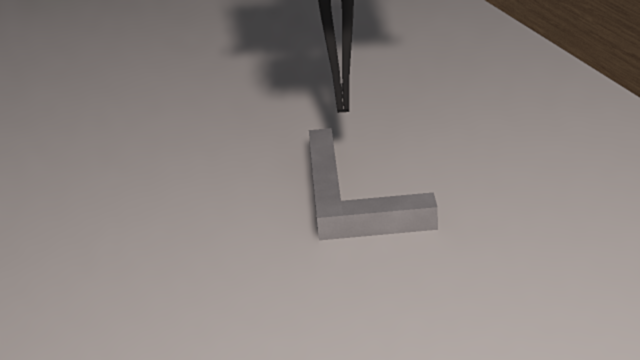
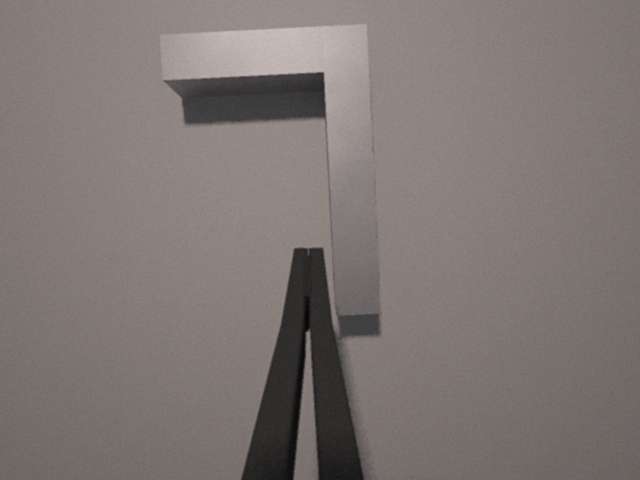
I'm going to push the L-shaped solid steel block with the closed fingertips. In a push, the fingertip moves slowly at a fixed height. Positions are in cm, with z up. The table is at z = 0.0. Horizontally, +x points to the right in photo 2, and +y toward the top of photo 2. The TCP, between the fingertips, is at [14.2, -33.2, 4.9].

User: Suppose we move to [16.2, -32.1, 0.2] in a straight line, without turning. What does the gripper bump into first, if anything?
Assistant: The L-shaped solid steel block
